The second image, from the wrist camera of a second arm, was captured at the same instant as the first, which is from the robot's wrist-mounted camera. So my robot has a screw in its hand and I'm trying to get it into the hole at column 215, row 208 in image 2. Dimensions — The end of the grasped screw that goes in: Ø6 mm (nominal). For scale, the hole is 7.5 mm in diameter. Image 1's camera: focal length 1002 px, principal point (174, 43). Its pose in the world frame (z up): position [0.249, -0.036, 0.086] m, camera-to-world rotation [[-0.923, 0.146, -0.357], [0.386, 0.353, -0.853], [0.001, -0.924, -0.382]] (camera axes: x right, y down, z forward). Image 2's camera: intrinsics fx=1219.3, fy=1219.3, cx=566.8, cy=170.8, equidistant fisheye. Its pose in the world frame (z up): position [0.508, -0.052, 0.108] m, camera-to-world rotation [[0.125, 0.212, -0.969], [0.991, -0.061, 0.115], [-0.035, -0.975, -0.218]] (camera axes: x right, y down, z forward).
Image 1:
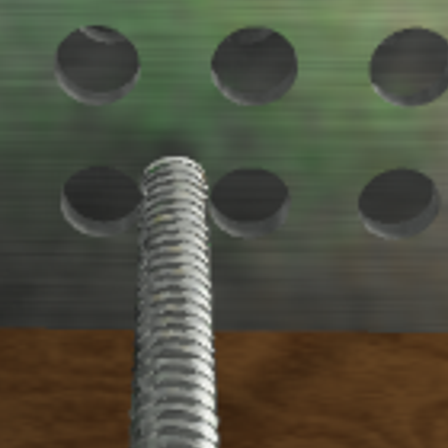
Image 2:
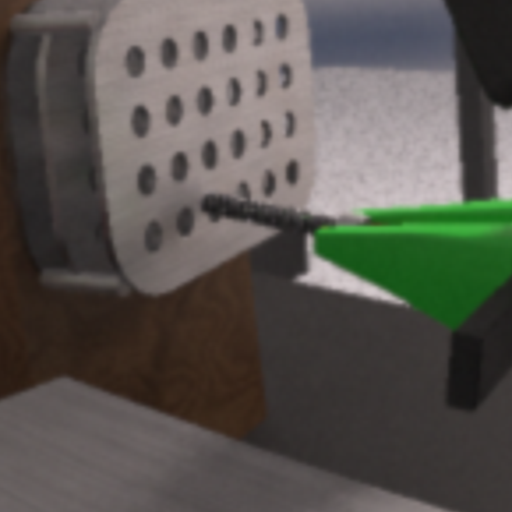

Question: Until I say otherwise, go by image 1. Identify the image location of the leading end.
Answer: (174, 181)

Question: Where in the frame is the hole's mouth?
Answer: (249, 203)

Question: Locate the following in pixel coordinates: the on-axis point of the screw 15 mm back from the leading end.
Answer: (174, 306)

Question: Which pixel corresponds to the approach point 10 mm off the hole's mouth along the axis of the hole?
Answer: (256, 267)

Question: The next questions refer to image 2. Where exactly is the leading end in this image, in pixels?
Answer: (205, 201)

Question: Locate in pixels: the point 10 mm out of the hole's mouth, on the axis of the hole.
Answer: (248, 210)

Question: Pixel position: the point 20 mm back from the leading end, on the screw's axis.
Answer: (276, 216)

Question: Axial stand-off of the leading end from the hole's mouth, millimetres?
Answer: 2.1 mm

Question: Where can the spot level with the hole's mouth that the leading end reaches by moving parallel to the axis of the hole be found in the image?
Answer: (198, 201)

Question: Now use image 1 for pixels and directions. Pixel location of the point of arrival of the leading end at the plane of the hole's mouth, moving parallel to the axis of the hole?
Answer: (174, 169)

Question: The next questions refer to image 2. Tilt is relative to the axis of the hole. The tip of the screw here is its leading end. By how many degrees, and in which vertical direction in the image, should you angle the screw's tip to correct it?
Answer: 8° down

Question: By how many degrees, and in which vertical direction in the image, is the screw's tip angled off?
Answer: 8° up

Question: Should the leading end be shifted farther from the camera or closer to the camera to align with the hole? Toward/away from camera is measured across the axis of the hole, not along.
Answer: farther

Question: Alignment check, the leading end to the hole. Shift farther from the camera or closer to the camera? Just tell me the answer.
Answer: farther

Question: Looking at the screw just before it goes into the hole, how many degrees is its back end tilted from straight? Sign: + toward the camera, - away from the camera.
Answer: -3°

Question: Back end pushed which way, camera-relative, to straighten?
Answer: Toward the camera.
